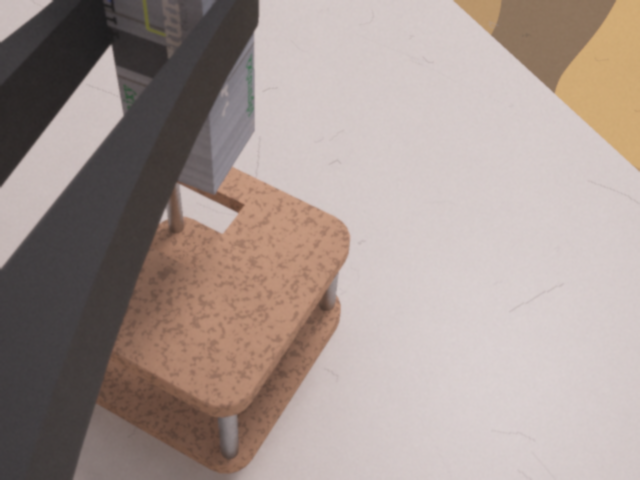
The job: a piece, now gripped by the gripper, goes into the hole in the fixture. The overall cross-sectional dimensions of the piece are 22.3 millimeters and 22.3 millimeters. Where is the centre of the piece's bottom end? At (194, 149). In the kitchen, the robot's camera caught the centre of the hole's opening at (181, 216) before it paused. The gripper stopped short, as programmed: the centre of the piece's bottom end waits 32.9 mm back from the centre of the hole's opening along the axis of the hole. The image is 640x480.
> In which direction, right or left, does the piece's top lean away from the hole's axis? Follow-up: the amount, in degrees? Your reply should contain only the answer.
0 degrees
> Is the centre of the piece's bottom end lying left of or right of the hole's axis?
Right
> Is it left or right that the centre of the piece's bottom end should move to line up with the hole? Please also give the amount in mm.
5 mm left
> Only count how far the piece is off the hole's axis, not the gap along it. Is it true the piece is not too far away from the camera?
Yes
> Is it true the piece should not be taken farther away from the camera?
No
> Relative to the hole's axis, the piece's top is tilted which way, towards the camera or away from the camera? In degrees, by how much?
0 degrees
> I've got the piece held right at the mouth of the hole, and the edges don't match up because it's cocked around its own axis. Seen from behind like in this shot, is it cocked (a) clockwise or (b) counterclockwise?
b
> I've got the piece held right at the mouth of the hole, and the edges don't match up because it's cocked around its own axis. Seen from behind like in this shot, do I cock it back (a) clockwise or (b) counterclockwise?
a
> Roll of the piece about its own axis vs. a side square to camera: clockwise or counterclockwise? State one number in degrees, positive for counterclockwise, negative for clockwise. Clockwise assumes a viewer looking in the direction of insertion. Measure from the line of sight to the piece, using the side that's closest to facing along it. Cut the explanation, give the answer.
-31
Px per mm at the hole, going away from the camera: 2.9
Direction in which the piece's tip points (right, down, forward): [-0.05, 0.57, 0.82]
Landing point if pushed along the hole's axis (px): (201, 226)
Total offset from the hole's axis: 6 mm
